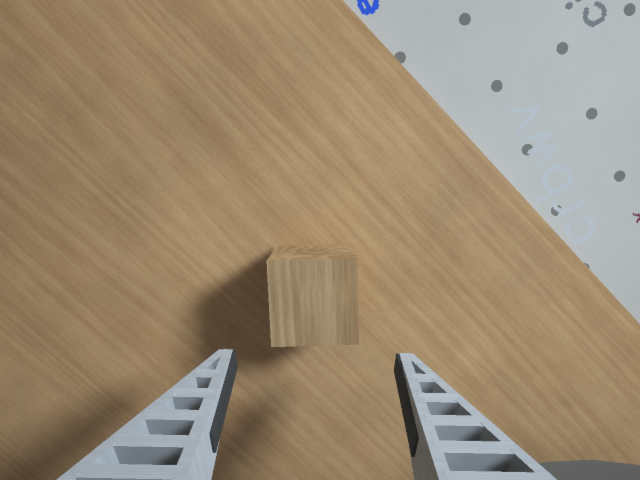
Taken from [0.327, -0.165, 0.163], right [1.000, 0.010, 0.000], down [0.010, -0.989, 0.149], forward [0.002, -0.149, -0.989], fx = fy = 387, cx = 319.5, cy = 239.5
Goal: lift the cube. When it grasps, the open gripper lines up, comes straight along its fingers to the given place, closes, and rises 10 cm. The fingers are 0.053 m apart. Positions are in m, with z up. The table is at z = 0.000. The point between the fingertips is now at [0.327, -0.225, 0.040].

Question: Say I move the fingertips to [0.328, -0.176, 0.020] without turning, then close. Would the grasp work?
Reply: No.
